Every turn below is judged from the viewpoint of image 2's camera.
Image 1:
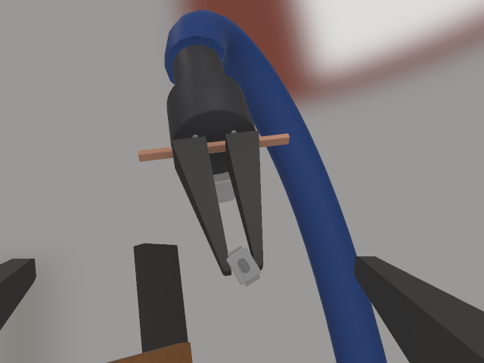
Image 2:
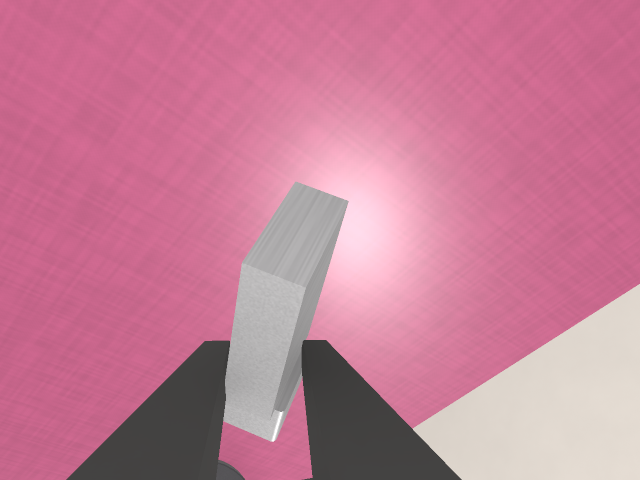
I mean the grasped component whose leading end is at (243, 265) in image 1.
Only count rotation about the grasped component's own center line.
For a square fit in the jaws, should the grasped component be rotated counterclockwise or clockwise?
counterclockwise

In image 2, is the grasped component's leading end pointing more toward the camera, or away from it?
away

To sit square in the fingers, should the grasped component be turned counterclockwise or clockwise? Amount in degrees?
22° counterclockwise
